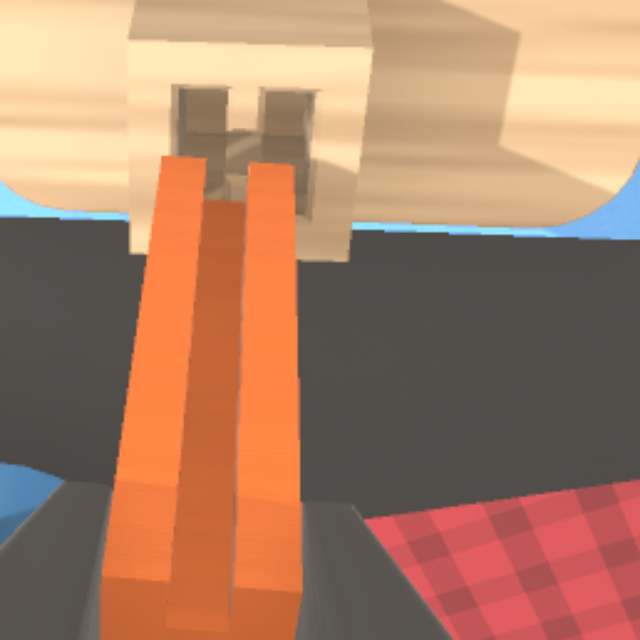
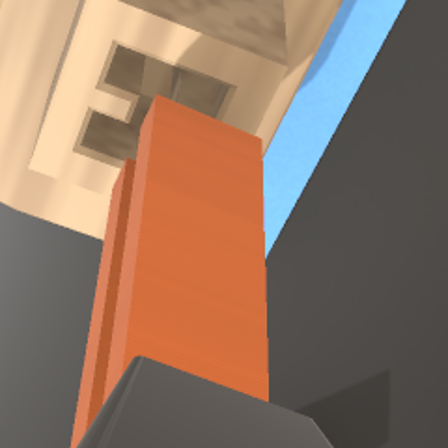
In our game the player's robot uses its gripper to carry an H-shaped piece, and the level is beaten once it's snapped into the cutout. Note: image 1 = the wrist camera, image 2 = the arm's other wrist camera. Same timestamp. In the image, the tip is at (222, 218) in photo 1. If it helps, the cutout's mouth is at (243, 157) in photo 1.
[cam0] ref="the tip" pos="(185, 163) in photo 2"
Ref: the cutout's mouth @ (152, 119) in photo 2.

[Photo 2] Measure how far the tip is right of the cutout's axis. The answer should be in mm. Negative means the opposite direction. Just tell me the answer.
+4.1

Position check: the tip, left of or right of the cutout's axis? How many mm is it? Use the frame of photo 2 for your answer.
right, 4.1 mm

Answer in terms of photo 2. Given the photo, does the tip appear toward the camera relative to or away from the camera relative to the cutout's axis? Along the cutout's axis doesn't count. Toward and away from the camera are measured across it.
away

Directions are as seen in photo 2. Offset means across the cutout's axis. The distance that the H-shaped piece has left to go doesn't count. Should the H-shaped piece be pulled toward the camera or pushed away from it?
pulled

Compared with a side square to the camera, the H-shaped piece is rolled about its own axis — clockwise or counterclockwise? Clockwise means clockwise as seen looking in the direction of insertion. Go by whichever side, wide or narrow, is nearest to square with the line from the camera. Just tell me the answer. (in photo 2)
clockwise

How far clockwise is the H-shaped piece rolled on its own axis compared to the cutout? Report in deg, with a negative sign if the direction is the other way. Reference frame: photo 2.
+2

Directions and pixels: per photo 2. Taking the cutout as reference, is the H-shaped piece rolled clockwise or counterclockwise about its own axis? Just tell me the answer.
clockwise

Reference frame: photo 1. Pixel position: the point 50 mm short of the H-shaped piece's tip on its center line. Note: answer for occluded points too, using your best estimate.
(199, 583)

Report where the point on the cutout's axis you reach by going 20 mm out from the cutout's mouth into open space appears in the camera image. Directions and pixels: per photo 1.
(239, 266)

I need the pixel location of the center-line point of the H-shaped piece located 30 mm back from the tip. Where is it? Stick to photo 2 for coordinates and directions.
(173, 330)

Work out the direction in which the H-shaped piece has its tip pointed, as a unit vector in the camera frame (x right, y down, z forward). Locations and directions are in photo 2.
[0.07, -0.67, 0.74]

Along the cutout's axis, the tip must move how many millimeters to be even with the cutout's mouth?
3.5 mm

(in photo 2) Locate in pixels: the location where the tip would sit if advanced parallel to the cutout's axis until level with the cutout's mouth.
(186, 147)

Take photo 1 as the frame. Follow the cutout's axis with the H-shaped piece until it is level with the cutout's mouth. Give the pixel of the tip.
(223, 201)
